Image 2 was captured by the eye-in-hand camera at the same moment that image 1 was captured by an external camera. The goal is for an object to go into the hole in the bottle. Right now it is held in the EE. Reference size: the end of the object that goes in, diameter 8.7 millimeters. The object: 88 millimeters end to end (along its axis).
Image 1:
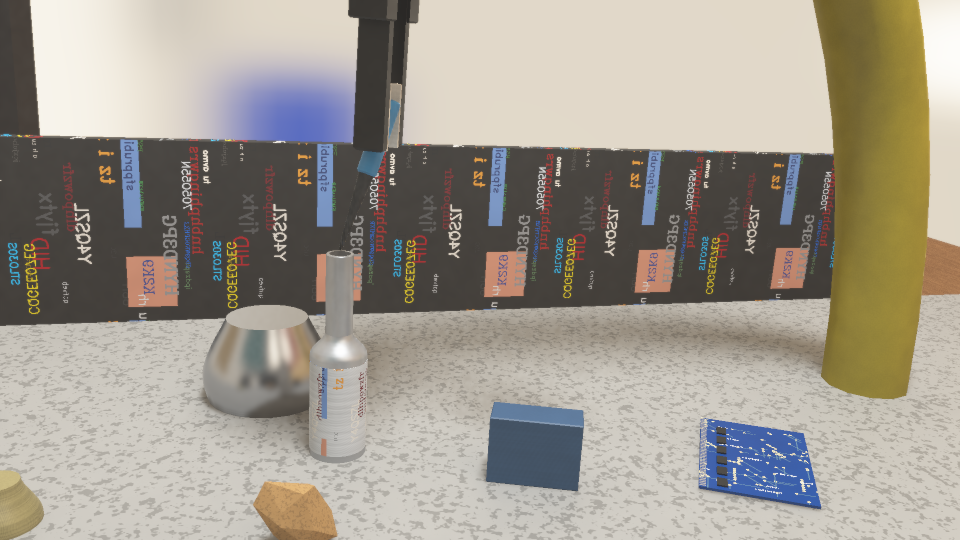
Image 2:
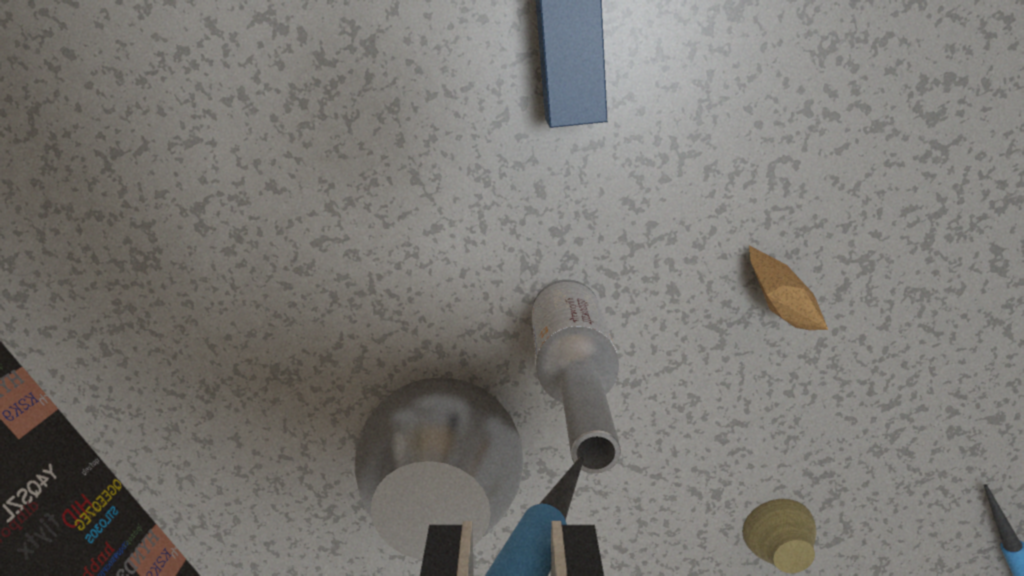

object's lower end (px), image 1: [339, 250]
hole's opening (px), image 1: [340, 253]
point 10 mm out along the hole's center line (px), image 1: [340, 235]
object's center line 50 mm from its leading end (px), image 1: [369, 165]
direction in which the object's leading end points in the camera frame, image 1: [-0.33, 0.95, 0.00]
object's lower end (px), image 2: [580, 459]
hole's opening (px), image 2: [595, 453]
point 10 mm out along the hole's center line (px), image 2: [600, 472]
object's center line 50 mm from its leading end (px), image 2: [540, 534]
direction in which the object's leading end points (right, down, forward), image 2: [0.29, -0.10, 0.95]
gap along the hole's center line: 0 mm
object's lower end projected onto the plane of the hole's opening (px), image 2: [580, 458]
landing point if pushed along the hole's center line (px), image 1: [339, 251]
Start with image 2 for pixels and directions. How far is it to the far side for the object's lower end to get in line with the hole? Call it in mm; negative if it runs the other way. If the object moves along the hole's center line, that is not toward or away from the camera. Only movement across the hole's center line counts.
-1
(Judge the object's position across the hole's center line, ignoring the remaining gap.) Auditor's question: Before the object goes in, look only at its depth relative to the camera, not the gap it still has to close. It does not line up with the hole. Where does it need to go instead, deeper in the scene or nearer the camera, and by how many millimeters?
Nearer the camera, 1 mm
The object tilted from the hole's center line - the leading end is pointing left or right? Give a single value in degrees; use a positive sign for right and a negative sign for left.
14
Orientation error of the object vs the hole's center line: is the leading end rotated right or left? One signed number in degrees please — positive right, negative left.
14
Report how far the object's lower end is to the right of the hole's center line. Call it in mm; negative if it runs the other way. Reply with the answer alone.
-5
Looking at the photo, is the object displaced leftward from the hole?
Yes
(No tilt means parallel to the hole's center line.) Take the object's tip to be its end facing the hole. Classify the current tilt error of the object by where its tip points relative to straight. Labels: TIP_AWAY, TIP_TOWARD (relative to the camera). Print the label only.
TIP_AWAY
